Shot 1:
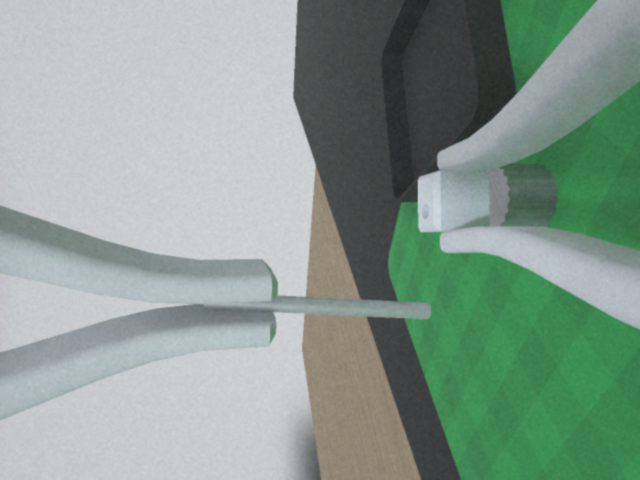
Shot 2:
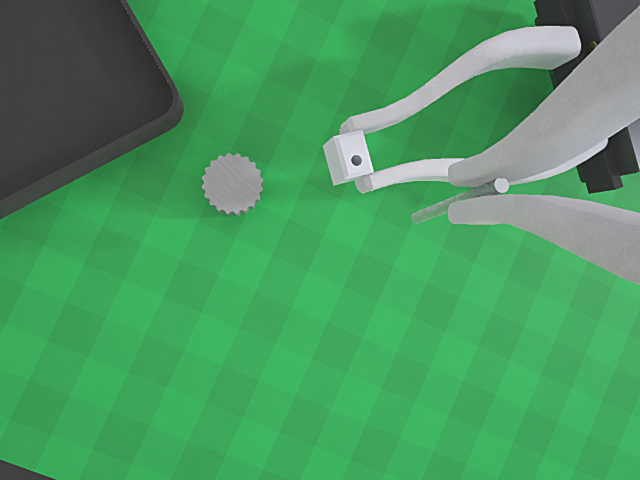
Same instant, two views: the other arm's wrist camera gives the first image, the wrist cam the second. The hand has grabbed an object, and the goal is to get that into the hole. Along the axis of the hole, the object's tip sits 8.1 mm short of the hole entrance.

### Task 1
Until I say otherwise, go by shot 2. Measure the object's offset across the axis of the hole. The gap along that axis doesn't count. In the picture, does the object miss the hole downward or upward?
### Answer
It misses downward in the picture.
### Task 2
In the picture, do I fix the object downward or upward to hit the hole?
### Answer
Fix it upward in the picture.
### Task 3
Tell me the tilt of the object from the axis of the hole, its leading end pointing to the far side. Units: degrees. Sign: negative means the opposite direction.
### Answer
1
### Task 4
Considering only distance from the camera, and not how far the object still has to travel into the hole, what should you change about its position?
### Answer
Move it closer to the camera
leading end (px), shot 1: (427, 311)
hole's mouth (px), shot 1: (425, 211)
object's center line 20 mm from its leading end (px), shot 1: (360, 307)
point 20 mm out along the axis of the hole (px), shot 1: (366, 210)
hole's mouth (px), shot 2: (356, 160)
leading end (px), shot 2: (416, 218)
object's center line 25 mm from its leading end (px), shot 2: (443, 207)
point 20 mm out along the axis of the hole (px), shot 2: (373, 150)
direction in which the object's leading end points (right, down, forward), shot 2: [-0.20, 0.11, 0.97]
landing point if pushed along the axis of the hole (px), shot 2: (407, 219)
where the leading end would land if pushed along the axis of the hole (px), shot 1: (452, 309)
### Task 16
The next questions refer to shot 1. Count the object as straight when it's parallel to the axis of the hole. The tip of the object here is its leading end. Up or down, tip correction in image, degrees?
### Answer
Up 5°
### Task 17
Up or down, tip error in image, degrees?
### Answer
Down 5°
